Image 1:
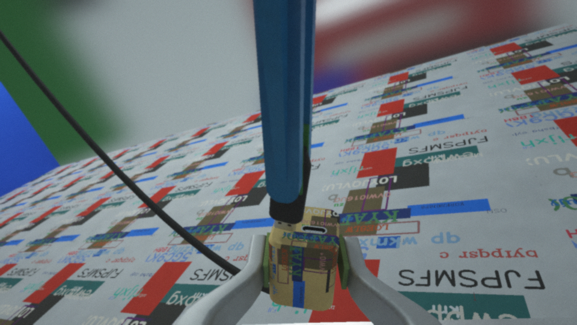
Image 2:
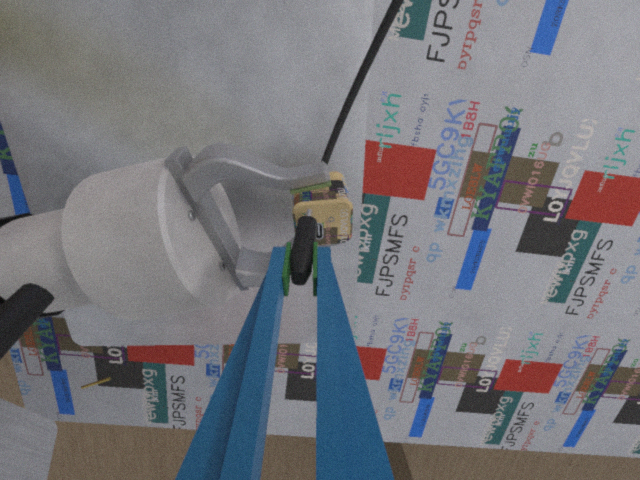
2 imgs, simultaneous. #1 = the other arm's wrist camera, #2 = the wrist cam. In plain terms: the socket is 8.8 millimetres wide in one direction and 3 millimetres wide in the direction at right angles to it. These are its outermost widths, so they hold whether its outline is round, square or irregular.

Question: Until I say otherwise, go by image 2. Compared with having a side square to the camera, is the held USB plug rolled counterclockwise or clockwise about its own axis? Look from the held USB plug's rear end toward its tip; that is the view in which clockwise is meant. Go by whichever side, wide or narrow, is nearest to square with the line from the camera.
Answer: counterclockwise
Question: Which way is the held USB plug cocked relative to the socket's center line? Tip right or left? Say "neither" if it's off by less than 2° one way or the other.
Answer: right
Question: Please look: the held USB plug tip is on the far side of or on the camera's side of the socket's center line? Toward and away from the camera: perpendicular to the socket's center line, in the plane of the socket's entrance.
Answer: camera's side
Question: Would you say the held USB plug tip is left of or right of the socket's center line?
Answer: left
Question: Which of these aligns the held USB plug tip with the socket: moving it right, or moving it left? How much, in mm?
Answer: right, 3.6 mm
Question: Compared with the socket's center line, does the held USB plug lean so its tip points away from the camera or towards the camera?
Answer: towards
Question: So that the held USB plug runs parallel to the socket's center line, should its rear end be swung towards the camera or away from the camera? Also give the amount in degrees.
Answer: towards, 5.6°
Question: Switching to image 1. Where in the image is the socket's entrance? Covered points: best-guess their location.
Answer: (313, 229)
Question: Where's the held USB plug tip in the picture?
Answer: (284, 227)
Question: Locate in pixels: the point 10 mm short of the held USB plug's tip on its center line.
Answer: (286, 208)
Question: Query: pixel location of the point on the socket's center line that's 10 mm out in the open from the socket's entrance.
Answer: (315, 207)
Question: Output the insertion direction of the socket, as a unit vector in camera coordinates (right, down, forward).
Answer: [-0.01, 0.89, 0.45]
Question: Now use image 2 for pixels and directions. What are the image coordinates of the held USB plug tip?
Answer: (309, 215)
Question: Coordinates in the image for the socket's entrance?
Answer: (318, 231)
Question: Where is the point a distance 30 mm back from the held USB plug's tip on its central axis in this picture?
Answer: (300, 266)
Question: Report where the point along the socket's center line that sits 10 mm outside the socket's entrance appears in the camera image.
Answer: (320, 244)
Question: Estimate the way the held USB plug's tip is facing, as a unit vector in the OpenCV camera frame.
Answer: [0.09, -0.72, 0.69]
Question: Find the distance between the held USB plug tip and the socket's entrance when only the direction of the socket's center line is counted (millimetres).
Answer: 2.2 mm
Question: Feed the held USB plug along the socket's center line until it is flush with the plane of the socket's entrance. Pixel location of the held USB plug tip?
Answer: (309, 213)
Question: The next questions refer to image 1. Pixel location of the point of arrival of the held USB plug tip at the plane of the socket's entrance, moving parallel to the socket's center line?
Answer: (284, 232)
